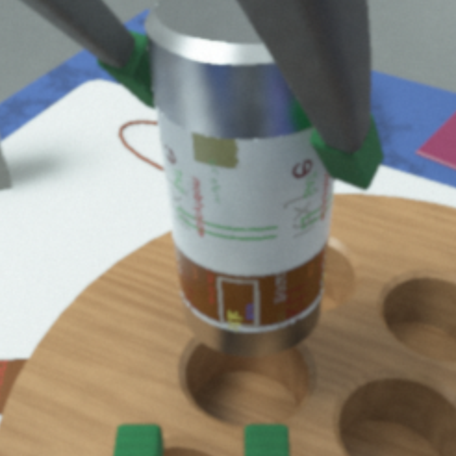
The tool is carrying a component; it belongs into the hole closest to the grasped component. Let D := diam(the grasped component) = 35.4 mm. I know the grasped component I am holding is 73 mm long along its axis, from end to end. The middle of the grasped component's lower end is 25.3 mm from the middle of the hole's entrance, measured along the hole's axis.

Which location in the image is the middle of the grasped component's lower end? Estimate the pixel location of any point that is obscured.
[252, 310]

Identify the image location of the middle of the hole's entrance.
[247, 369]

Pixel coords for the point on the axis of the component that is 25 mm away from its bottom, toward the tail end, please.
[251, 232]

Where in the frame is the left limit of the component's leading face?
[192, 308]

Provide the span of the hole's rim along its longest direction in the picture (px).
125

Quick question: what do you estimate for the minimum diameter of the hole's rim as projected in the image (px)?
99

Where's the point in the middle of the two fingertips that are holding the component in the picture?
[256, 128]

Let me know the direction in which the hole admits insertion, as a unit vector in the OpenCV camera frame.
[-0.04, 0.63, 0.77]

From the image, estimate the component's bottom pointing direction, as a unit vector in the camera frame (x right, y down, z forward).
[0.02, 0.66, 0.75]

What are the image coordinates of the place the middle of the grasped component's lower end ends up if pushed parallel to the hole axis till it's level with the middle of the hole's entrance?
[247, 369]

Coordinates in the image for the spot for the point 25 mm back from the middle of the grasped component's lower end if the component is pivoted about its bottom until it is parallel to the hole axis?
[257, 234]

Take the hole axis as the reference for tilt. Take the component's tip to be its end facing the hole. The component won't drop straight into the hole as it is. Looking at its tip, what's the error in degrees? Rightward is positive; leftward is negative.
+4°

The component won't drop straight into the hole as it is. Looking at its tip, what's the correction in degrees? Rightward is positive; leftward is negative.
-4°

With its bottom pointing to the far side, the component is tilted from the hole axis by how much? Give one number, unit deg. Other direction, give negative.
-1
